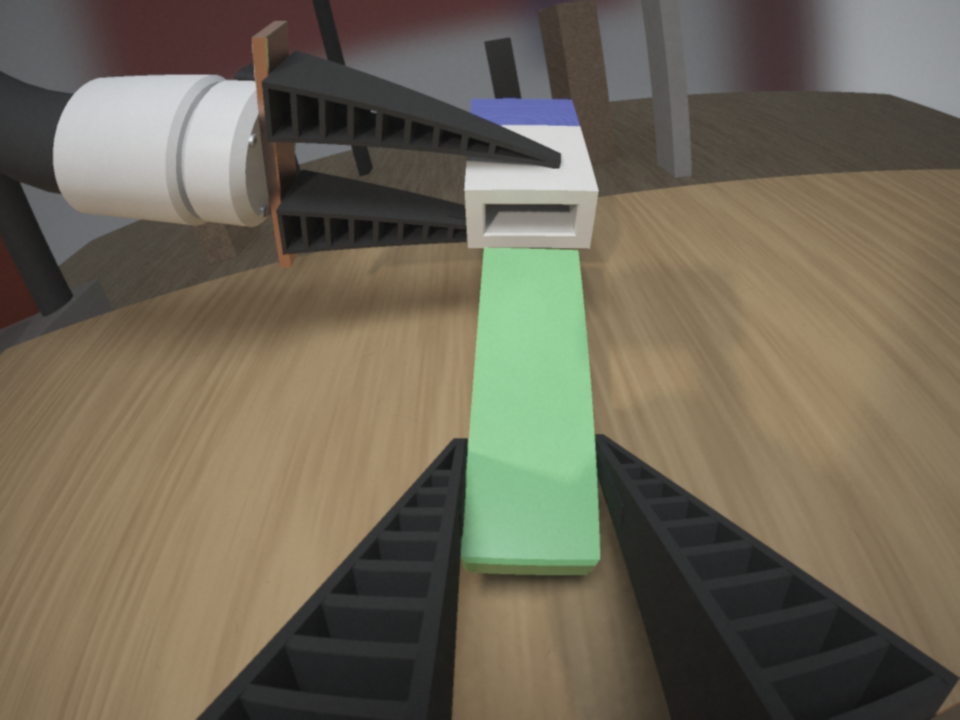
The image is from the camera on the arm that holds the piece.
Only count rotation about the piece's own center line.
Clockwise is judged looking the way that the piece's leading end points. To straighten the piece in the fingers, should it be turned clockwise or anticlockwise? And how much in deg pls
0°

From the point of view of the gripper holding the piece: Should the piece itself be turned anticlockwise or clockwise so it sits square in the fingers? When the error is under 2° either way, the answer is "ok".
ok

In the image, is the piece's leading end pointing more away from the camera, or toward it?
Away
